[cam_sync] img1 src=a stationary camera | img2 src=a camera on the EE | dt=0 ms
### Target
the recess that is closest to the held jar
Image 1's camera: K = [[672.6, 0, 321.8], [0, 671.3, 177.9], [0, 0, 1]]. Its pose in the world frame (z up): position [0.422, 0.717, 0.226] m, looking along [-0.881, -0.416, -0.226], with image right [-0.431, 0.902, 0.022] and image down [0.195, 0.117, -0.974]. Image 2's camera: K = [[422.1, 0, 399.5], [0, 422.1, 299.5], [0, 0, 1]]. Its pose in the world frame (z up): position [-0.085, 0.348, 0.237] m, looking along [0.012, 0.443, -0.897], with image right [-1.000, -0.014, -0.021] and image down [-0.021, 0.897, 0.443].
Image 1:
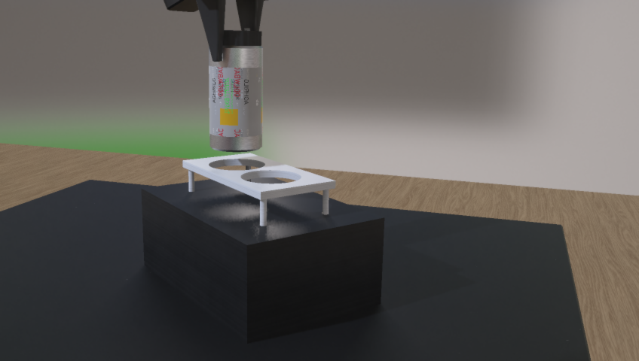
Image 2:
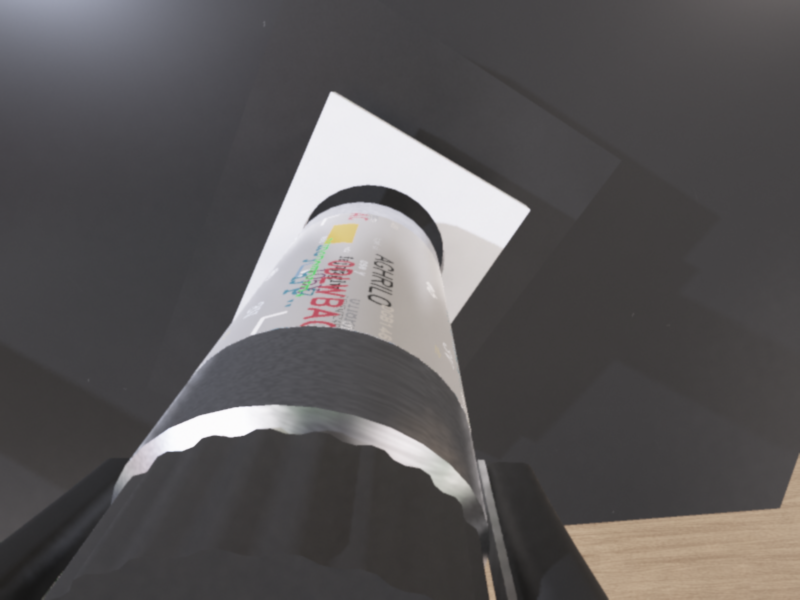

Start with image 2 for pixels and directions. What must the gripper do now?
It's lined up and straight, so slide it straight in.
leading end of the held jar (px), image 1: (236, 147)
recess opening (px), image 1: (237, 164)
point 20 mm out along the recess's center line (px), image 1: (236, 142)
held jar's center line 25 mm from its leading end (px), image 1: (236, 119)
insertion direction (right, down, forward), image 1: [-0.02, 0.97, 0.23]
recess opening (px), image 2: (371, 258)
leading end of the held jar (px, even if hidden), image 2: (364, 275)
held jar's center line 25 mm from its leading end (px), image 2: (356, 313)
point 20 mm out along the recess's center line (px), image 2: (366, 282)
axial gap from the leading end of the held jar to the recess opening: 0.0151 m
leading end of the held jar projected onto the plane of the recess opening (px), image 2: (369, 257)
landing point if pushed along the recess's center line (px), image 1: (236, 164)
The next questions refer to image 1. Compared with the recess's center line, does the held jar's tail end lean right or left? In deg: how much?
0°
